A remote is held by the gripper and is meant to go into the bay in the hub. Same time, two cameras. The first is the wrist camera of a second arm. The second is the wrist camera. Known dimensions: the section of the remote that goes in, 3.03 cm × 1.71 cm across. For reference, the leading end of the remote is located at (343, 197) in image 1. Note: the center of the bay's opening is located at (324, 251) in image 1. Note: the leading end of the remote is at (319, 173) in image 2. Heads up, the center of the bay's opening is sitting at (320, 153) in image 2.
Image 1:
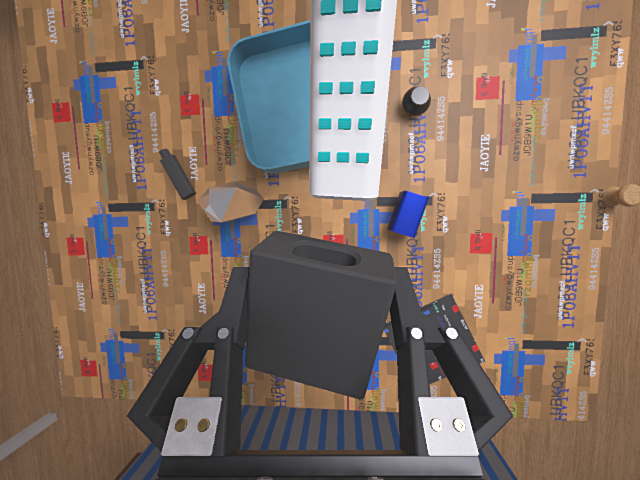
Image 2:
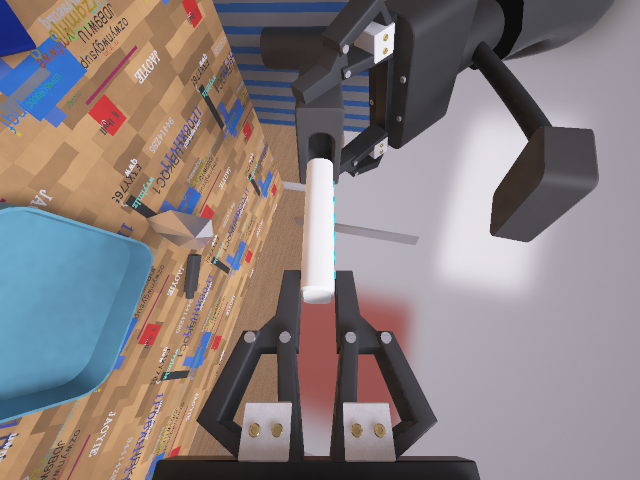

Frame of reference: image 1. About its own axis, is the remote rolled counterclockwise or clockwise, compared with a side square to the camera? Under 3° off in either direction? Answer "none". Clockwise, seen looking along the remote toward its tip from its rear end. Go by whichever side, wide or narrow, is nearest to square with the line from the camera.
Clockwise
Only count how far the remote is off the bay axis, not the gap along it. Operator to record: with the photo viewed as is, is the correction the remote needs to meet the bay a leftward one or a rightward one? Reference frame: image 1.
Leftward
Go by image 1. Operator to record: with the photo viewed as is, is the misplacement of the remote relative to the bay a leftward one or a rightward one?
Rightward
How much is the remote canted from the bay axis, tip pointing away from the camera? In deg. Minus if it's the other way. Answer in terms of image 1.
-1
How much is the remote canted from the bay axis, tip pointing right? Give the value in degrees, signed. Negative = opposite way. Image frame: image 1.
7
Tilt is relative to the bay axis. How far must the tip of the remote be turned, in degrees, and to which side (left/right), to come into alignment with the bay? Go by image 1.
7 degrees, left
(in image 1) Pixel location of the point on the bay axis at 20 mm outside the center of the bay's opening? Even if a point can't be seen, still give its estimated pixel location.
(330, 212)
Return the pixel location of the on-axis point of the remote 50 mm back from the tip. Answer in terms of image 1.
(350, 66)
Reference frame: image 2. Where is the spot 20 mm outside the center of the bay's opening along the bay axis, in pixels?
(320, 171)
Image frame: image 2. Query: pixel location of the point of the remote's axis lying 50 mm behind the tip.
(318, 237)
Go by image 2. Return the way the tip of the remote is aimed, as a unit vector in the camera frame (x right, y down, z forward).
[0.02, -0.88, 0.47]
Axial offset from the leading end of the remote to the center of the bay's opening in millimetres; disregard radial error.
27.9 mm
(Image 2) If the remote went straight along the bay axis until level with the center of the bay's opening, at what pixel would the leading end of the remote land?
(320, 148)
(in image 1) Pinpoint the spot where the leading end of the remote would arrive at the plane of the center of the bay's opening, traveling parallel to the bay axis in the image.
(333, 253)
